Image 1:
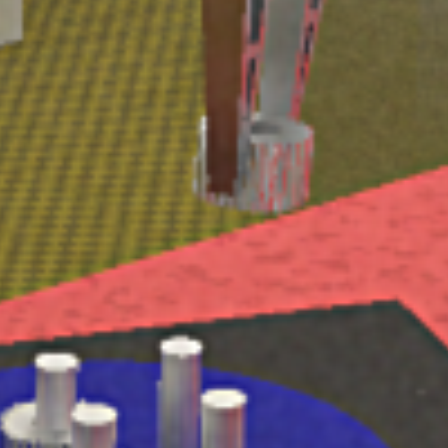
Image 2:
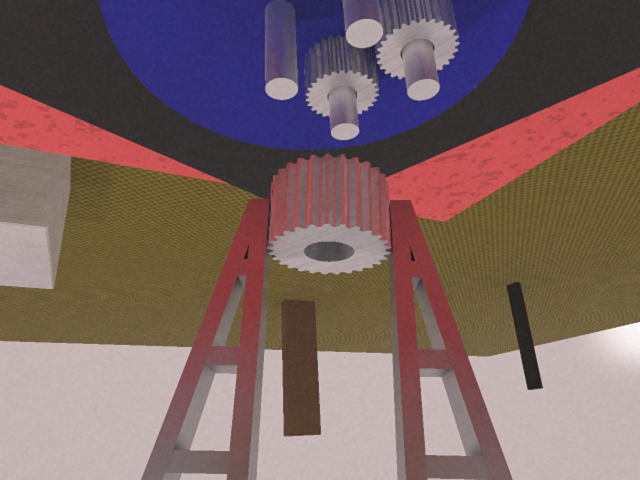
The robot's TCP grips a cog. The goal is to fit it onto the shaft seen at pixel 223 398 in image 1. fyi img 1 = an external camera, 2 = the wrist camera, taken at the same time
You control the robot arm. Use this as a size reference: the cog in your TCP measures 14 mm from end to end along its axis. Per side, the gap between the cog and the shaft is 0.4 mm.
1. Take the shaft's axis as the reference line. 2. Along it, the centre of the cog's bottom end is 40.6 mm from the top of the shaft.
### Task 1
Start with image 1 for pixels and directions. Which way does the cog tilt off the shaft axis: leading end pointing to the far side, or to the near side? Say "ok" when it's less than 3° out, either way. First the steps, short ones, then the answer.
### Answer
If it were straight, the cog would be seen about 70° from end-on
It's seen about 72° from end-on
Its back end leans 72 - 70 = 2° to the far side, so its leading end points to the near side
=> ok

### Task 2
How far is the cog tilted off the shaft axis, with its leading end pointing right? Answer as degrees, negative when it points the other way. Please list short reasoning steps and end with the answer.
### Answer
Leading end at (250, 194)
10 mm back along its center line: (254, 147)
If it were straight, that would be at (251, 148)
The difference has a component of 3.4 px right
At about 4.94 px/mm, that's 3.4 / 4.94 = 0.7 mm
Its back end leans asin(0.7 / 10) = 4° that way, so its leading end points left
=> -4

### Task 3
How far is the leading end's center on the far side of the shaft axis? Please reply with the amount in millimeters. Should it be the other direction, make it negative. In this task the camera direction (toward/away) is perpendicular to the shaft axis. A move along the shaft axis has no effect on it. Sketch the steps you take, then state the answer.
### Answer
Image 1: leading end at (250, 194), shaft at (223, 398)
Image 2: leading end at (329, 187), shaft at (364, 33)
Let g be the gap along the axis, d the offset away from image 1's camera, and s the offset to the right in image 1
s ≈ 4.1 mm
In image 1 it looks 41.0 mm out along the axis: 0.91 g + 0.41 d = 41.0
In image 2 it looks -10.2 mm across the axis (right is positive): -0.98 d - 0.2 s = -10.2
Solving: g = 40.7 mm, d = 9.6 mm
=> +9.6

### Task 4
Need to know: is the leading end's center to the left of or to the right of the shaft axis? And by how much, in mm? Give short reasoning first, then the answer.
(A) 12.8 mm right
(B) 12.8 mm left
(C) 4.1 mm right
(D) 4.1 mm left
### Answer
Leading end at (250, 194), shaft at (223, 398)
Gap along the axis ≈ 40.6 mm
Pushed straight on, it lands at (244, 379)
Its miss has a component of 20.0 px right
Scale that way ≈ 4.88 px/mm
Offset = 20.0 / 4.88 = 4.1 mm
=> C
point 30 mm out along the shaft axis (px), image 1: (227, 260)
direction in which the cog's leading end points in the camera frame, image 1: [-0.10, 0.97, 0.21]
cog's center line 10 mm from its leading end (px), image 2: (329, 232)
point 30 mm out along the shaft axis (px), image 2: (376, 142)
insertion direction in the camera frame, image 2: [-0.05, -0.92, 0.38]
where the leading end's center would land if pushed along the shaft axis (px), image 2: (319, 34)
